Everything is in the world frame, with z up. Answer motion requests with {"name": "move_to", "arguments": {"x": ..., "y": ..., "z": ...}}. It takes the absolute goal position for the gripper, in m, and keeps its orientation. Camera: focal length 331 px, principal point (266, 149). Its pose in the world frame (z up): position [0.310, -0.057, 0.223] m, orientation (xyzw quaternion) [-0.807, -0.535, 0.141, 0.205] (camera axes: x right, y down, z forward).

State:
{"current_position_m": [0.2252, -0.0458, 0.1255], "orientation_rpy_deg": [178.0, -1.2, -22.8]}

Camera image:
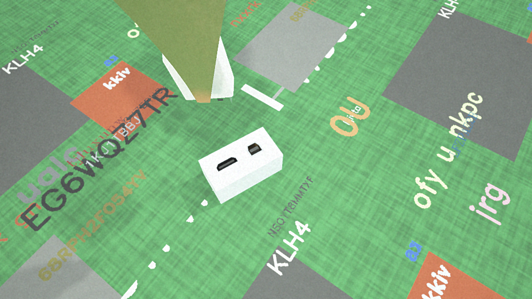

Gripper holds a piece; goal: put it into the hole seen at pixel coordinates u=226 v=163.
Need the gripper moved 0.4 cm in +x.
{"name": "move_to", "arguments": {"x": 0.2292, "y": -0.0458, "z": 0.1255}}

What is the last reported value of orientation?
[178.0, -1.2, -22.8]

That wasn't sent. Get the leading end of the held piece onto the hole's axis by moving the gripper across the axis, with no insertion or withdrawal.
{"name": "move_to", "arguments": {"x": 0.2105, "y": -0.0461, "z": 0.1255}}
